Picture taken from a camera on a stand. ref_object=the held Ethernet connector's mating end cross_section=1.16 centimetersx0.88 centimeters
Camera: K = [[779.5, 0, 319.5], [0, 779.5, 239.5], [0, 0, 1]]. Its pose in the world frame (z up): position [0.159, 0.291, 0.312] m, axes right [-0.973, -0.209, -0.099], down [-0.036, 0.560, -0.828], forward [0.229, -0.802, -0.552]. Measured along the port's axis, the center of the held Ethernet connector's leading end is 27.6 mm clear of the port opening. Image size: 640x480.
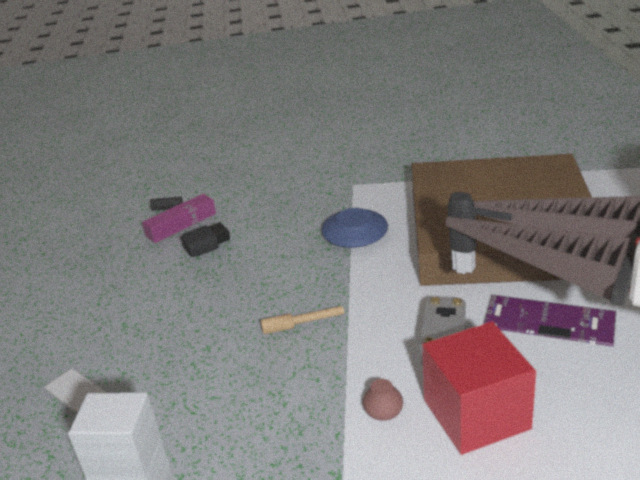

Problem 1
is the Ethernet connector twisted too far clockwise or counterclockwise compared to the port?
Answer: clockwise

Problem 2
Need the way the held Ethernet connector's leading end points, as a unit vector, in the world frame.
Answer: [-0.04, 0.00, -1.00]

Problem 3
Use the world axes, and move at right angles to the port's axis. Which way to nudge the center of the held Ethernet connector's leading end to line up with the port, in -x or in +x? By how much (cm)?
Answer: +x, 1.07 cm

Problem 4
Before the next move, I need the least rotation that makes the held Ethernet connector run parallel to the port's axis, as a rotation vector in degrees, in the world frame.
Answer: [0, -3, 0]

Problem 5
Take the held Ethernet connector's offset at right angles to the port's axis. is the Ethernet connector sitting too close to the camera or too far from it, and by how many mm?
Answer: too far from the camera, 7.4 mm

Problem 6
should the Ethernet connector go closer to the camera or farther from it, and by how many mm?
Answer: closer to the camera, 7.4 mm

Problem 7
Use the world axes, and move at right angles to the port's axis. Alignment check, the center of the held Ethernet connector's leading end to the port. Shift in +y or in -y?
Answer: +y

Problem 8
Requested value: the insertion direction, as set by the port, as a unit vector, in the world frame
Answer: [0.00, 0.00, -1.00]

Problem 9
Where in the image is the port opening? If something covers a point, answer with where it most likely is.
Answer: (445, 310)

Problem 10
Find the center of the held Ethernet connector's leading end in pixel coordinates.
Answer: (464, 268)

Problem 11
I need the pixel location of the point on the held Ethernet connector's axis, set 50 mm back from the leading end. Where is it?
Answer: (460, 197)

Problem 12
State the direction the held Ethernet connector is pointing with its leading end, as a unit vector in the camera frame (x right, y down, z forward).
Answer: [0.14, 0.83, 0.54]

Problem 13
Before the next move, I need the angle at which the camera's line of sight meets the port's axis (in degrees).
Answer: 50.8°

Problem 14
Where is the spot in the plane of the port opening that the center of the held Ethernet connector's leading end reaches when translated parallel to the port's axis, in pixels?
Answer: (464, 303)

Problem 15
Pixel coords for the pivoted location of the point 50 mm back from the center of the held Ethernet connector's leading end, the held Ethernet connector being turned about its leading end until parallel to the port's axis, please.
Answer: (464, 197)
